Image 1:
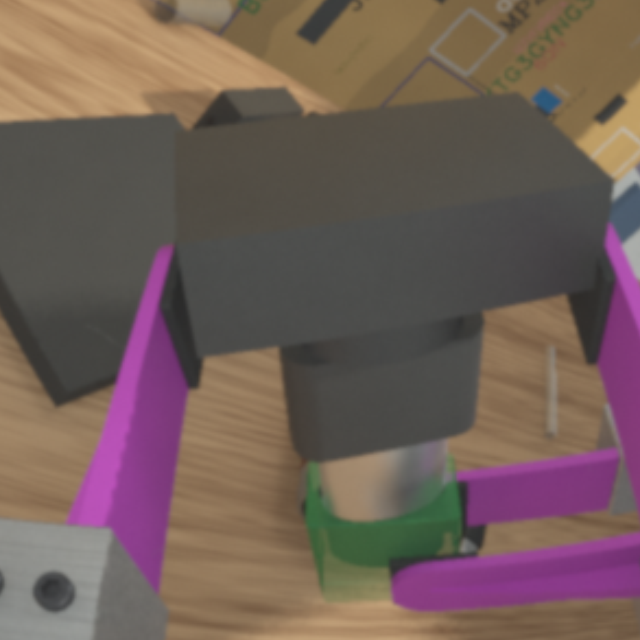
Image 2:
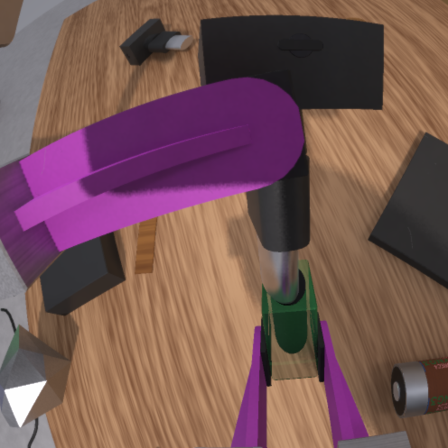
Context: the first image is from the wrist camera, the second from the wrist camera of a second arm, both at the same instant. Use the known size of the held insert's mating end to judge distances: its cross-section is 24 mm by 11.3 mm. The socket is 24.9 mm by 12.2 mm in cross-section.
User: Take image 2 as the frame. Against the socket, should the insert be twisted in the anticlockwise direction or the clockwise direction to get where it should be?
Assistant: clockwise
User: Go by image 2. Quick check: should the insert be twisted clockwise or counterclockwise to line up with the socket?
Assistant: clockwise
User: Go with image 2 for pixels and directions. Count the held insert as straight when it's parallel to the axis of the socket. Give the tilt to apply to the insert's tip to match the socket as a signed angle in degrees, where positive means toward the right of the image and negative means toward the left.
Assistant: +2°
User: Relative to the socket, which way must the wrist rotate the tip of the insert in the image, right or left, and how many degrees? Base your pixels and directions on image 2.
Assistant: Right, 2 degrees
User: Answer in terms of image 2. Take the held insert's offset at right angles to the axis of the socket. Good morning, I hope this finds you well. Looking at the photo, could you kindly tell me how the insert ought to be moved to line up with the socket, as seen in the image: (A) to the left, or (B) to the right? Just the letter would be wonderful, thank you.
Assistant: B
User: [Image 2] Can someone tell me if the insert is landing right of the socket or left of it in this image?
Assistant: It's landing left of it.
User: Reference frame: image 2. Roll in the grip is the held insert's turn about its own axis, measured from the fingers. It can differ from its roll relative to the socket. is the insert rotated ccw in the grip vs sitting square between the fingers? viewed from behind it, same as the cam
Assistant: yes
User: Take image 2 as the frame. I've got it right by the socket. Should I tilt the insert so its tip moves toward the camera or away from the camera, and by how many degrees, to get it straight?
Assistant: Tip toward the camera, 2°
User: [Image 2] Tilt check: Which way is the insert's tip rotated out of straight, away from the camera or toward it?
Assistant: The tip is rotated 2° away from the camera.
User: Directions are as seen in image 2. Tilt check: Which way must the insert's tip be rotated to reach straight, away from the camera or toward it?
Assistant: The tip must be rotated 2° toward the camera.
